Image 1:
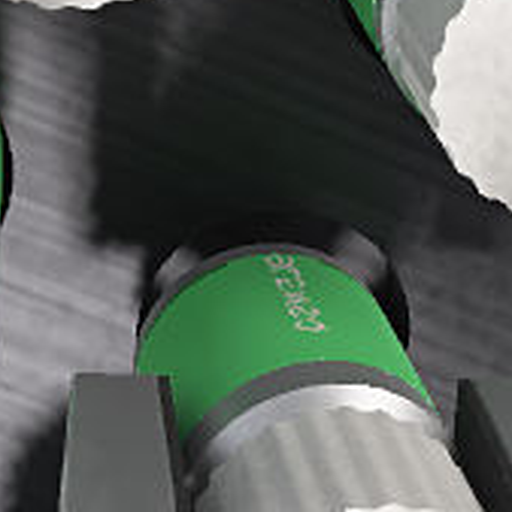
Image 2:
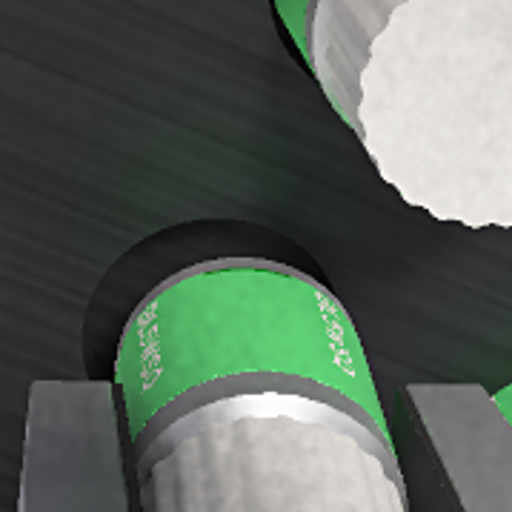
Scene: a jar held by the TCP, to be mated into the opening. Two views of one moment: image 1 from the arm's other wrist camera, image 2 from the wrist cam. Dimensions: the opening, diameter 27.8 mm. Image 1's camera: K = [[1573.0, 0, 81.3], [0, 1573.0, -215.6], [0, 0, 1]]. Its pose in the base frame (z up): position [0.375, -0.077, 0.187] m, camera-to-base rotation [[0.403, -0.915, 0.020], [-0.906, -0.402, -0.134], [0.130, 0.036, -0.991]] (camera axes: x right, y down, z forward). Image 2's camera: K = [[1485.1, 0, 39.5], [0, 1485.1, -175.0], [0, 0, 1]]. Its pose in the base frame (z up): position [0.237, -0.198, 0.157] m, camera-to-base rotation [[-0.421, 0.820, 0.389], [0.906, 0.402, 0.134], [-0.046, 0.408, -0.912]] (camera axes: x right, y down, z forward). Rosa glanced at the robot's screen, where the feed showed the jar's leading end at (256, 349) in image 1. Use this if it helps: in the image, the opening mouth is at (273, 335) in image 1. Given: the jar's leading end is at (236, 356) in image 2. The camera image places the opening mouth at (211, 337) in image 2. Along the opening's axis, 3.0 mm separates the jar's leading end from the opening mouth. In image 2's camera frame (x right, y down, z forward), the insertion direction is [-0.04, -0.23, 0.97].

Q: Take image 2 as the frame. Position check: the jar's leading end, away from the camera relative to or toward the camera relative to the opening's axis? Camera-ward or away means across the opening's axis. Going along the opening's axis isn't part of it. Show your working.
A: Image 2: leading end at (236, 356), opening at (211, 337)
Image 1: leading end at (256, 349), opening at (273, 335)
Let g be the gap along the axis, d the offset away from image 2's camera, and s the offset to the right in image 2
s ≈ 2.0 mm
In image 2 it looks 2.5 mm out along the axis: 0.55 g + 0.84 d - 0.01 s = 2.5
In image 1 it looks 0.8 mm out along the axis: 0.55 g - 0.83 d = 0.8
Solving: g = 3.0 mm, d = 1.0 mm
So: away
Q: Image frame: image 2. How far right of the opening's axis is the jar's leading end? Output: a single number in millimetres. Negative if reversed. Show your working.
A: Leading end at (236, 356), opening at (211, 337)
Gap along the axis ≈ 3.0 mm
Pushed straight in, it lands at (232, 340)
Its miss has a component of 18.6 px right
Scale that way ≈ 9.42 px/mm
Offset = 18.6 / 9.42 = 2.0 mm
So: 2.0
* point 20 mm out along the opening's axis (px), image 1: (310, 465)
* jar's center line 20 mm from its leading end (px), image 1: (308, 481)
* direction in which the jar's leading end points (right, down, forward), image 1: [-0.12, -0.22, 0.97]
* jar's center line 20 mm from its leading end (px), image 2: (258, 484)
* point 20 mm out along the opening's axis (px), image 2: (245, 458)
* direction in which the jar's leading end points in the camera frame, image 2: [0.03, -0.23, 0.97]
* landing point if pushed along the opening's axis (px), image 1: (251, 332)
